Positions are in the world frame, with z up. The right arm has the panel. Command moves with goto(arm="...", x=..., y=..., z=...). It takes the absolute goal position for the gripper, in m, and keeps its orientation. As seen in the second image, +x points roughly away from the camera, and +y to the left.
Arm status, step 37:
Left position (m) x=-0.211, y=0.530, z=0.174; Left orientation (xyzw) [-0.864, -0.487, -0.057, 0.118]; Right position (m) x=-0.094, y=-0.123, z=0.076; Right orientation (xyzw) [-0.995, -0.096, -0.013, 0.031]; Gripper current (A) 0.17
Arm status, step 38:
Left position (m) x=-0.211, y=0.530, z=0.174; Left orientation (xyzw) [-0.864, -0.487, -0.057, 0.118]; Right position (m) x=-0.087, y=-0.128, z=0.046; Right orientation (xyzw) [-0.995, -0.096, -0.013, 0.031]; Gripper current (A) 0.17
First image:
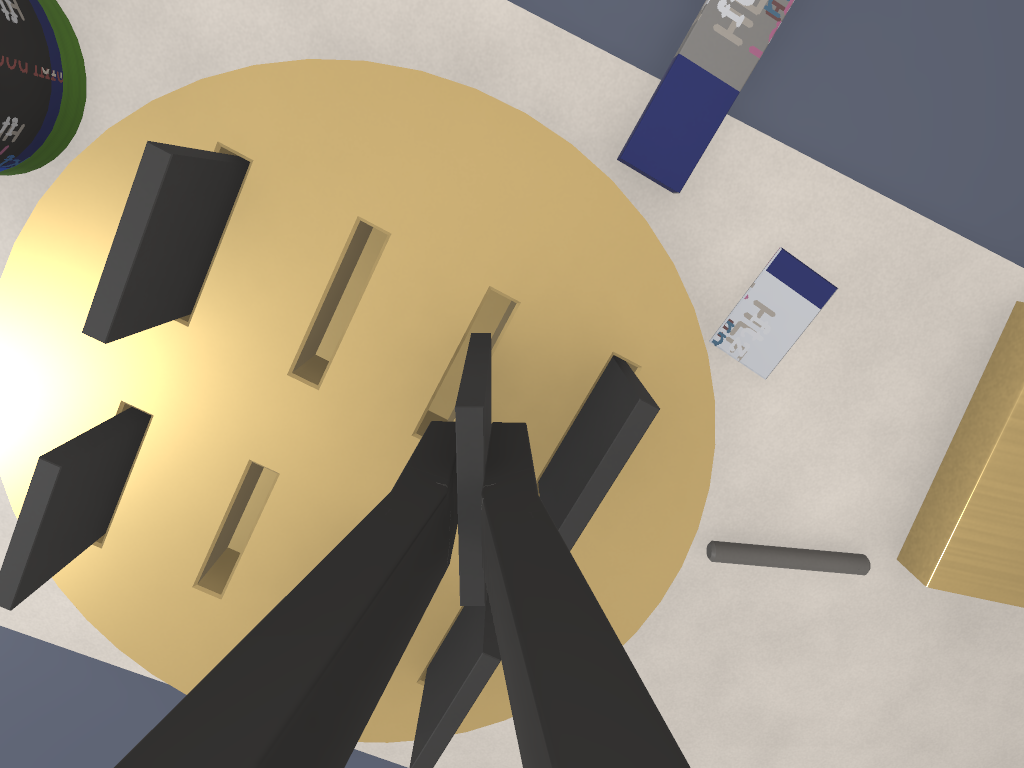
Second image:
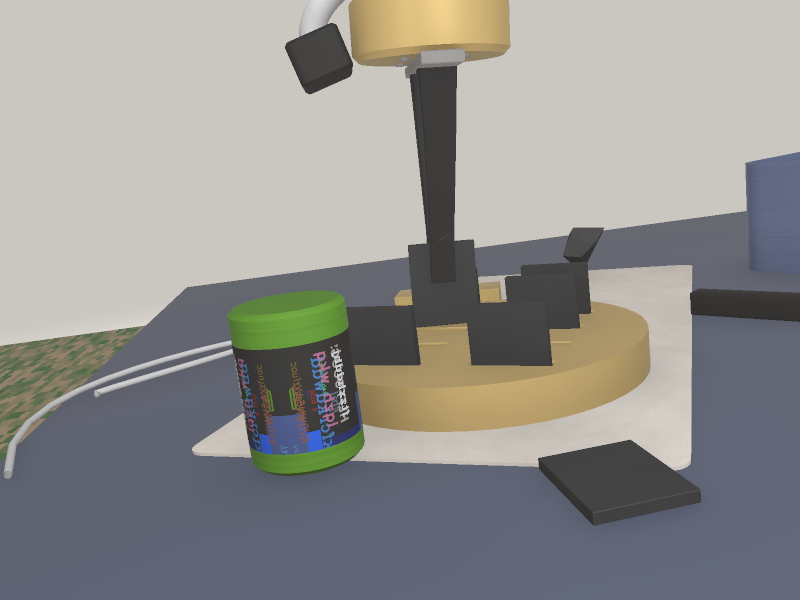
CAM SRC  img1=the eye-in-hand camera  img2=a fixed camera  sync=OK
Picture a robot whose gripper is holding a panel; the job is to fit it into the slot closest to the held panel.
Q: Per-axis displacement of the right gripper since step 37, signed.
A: x=0.007, y=-0.005, z=-0.030
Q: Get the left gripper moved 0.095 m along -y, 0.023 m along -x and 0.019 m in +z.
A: goto(arm="left", x=-0.234, y=0.435, z=0.193)
